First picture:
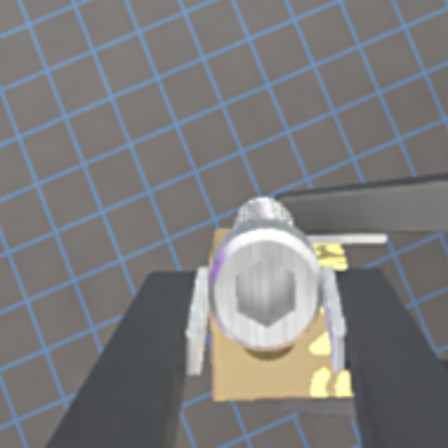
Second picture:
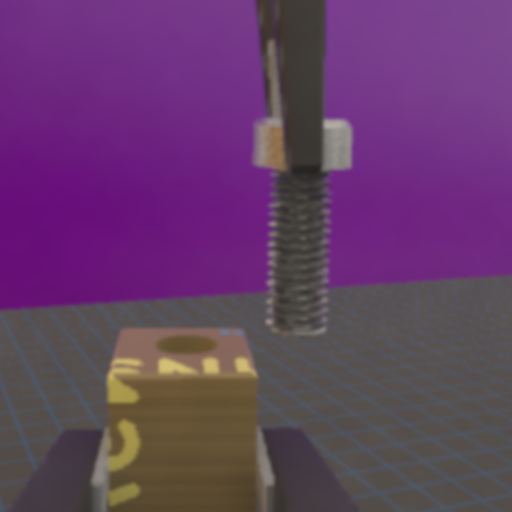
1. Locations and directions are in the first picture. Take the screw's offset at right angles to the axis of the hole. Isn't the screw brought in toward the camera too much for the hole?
Yes
